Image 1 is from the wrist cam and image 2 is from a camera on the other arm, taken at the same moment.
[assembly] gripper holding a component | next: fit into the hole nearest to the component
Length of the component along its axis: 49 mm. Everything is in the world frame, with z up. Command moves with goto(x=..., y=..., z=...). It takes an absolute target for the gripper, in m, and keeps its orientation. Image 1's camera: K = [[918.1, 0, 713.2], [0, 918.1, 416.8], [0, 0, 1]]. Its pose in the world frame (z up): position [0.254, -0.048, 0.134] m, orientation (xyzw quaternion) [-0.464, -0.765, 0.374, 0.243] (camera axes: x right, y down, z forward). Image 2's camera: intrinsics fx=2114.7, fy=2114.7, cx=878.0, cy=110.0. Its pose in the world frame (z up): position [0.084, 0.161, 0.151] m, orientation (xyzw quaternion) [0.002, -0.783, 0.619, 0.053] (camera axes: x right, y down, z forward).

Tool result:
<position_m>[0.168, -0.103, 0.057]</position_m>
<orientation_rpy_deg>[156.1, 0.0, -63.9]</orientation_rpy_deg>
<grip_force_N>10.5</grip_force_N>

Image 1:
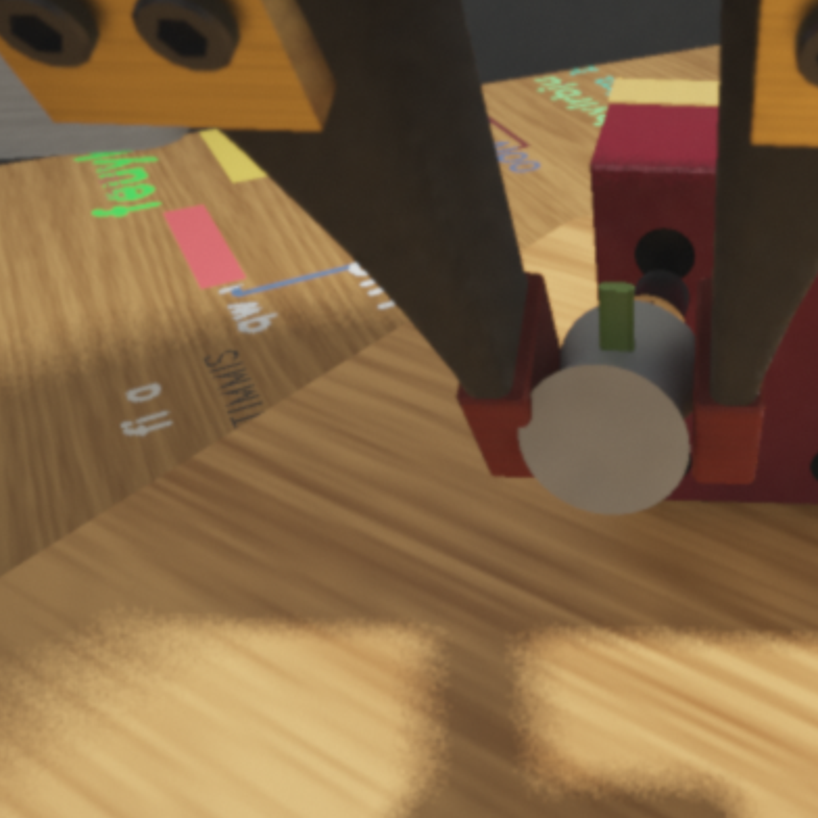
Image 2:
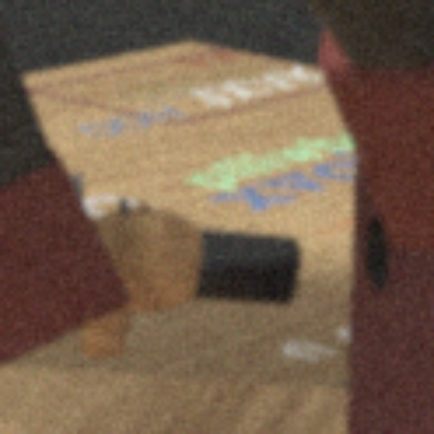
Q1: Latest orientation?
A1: [156.1, 0.0, -63.9]
